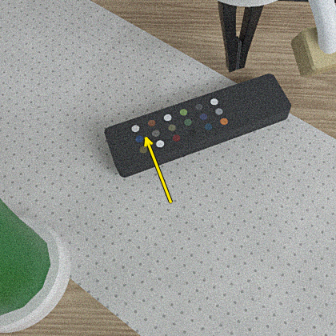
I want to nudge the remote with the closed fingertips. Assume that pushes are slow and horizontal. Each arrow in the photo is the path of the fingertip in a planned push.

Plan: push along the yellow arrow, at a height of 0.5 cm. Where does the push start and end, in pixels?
From (170, 201) to (146, 138)

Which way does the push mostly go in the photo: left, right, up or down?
up

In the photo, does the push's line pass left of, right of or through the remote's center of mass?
Left of it

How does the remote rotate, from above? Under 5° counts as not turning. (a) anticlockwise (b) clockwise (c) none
b
